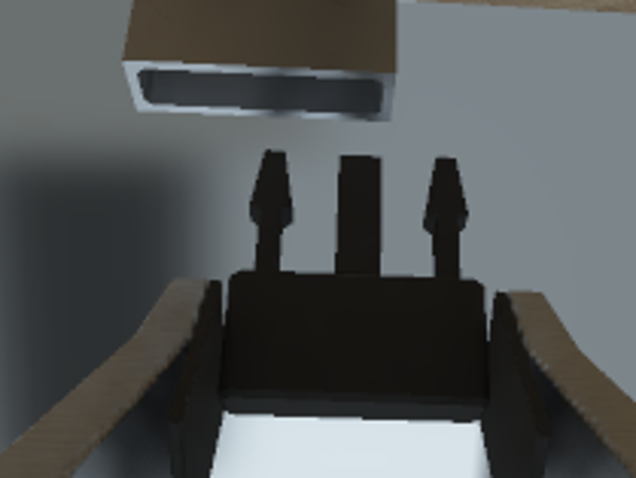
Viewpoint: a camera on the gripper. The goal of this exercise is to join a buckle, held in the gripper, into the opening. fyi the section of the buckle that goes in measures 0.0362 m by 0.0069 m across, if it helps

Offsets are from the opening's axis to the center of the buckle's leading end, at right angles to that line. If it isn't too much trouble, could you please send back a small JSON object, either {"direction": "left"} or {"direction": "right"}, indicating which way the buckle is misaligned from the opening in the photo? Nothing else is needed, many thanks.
{"direction": "right"}
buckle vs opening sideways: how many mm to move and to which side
17 mm, left
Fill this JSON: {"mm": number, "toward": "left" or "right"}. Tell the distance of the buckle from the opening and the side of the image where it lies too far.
{"mm": 17, "toward": "right"}
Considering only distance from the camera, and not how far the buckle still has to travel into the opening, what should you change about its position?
Move it closer to the camera
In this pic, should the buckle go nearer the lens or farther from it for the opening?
Nearer
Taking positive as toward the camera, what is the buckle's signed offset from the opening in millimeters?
-15 mm
